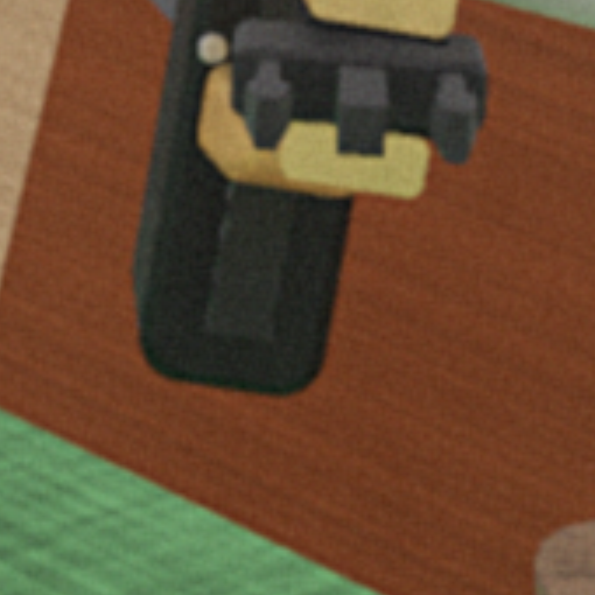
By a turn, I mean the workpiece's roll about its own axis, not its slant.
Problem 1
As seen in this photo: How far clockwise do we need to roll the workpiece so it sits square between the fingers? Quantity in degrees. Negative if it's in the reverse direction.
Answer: 6
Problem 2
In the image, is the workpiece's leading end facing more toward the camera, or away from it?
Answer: toward
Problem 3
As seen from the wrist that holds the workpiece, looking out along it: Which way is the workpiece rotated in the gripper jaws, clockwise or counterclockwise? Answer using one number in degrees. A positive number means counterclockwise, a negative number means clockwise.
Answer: -6
